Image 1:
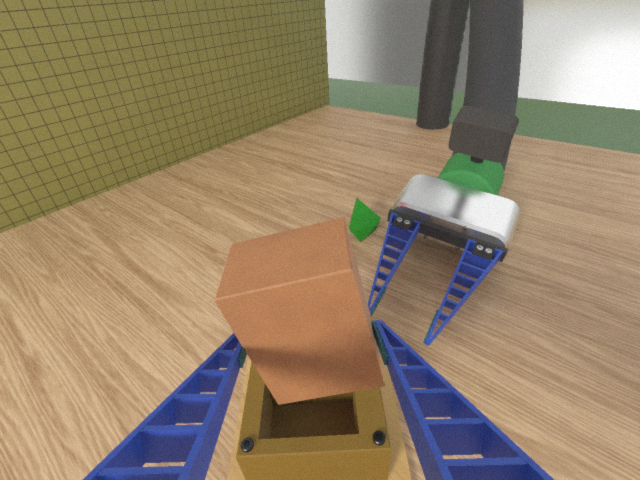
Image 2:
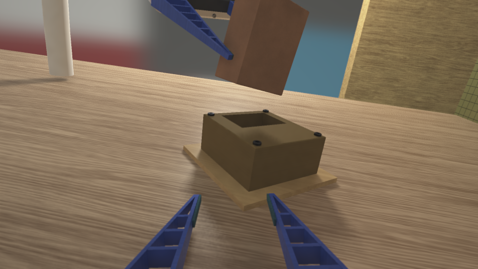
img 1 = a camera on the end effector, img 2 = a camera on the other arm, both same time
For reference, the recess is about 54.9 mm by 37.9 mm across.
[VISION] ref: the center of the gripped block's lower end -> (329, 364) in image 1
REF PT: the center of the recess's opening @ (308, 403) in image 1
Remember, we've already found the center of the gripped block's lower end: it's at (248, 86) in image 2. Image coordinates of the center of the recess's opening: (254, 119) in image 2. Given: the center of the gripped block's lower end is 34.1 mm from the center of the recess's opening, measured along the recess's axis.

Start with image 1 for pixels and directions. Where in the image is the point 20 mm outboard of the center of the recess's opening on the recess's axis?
(305, 383)
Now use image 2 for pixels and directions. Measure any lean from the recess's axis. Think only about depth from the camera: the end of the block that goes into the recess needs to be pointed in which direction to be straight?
Away from the camera
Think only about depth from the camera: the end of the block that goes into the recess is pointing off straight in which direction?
Toward the camera
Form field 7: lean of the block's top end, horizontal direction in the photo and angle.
Right, 9°
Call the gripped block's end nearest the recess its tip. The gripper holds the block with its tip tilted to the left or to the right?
The tip is tilted to the left.
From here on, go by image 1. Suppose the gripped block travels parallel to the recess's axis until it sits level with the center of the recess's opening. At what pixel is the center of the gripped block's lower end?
(331, 399)
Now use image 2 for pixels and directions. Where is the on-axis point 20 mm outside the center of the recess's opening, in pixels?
(256, 100)
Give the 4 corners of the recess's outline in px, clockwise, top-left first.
(221, 115), (263, 112), (286, 123), (242, 127)
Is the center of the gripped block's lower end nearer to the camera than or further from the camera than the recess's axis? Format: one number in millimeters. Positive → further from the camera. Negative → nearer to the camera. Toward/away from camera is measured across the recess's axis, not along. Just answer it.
-10
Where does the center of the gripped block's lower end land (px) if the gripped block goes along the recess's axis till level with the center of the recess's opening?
(243, 120)
